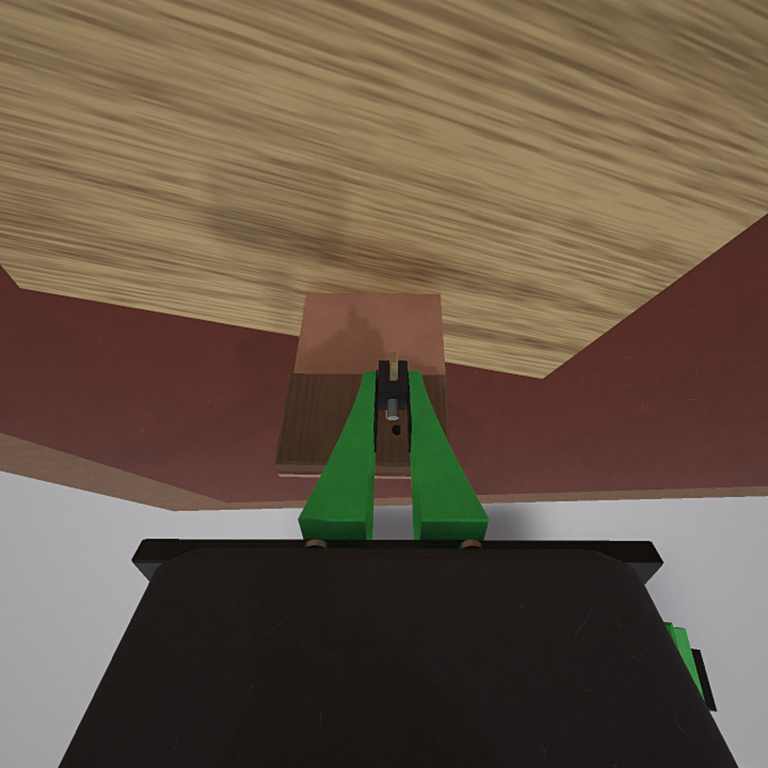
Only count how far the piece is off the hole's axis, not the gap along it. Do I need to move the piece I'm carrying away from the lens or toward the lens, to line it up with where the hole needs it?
I need to move it toward the lens.

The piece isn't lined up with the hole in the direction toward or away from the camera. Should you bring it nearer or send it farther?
Nearer

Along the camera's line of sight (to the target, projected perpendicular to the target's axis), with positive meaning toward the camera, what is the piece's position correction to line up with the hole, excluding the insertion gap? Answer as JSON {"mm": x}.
{"mm": 2.6}

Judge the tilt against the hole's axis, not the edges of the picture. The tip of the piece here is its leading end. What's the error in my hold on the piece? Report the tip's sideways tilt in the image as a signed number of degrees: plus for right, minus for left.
-2°

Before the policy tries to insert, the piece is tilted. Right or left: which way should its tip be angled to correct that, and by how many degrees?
Right, 2 degrees

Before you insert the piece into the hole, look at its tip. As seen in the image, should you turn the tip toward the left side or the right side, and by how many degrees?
The right side, 2 degrees

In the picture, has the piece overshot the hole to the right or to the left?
It has overshot to the left.
